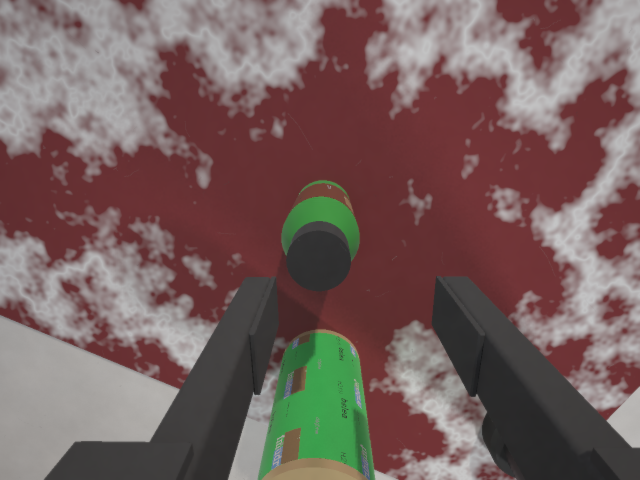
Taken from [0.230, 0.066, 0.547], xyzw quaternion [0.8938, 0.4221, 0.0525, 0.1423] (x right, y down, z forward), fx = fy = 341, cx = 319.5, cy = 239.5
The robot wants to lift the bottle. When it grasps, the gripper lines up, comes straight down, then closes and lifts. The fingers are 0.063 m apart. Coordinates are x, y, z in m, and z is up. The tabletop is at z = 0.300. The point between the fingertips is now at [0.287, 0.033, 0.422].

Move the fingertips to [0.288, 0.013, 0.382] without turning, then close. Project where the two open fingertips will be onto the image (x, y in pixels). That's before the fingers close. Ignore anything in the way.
[262, 288] and [381, 287]

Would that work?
No

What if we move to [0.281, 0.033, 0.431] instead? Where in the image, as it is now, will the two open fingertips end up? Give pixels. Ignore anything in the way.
[263, 300] and [431, 300]

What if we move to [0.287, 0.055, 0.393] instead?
[321, 245] and [455, 245]

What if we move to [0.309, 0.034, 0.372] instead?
[317, 286] and [430, 285]

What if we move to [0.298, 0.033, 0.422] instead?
[294, 318] and [448, 318]

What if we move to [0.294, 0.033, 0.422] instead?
[289, 312] and [443, 313]

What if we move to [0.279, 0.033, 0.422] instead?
[264, 286] and [421, 286]

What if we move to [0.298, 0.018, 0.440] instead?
[261, 367] and [431, 367]

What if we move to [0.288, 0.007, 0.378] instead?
[255, 290] and [370, 290]
